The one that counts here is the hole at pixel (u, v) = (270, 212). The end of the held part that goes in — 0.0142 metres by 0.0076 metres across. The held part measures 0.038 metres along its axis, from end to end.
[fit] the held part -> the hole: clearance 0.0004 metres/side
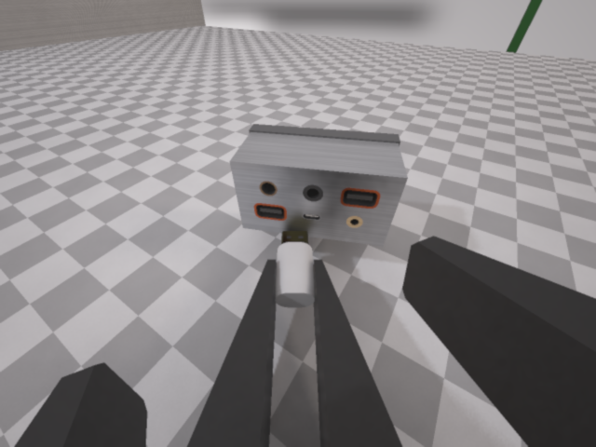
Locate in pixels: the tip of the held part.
x=294, y=235
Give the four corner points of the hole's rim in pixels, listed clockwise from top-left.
x=255, y=204, x=284, y=207, x=284, y=219, x=257, y=216
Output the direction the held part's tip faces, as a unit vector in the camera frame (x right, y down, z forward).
[0.00, -0.67, 0.74]
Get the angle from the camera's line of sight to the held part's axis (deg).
47
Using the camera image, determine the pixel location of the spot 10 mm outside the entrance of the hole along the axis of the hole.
x=265, y=225
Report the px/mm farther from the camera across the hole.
1.4
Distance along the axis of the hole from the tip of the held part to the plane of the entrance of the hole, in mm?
1.4 mm
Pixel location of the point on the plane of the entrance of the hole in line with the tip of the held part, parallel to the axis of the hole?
x=295, y=233
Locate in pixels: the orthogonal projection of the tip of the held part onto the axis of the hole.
x=269, y=213
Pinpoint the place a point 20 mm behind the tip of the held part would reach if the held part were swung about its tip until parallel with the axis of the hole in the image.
x=287, y=265
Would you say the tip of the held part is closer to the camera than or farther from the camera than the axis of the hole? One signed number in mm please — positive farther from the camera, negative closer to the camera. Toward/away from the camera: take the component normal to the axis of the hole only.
10.2
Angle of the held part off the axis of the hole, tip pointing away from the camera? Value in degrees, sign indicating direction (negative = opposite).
3
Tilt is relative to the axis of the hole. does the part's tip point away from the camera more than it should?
yes
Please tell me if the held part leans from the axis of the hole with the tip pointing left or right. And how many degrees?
10° left
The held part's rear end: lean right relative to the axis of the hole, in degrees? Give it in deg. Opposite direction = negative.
10
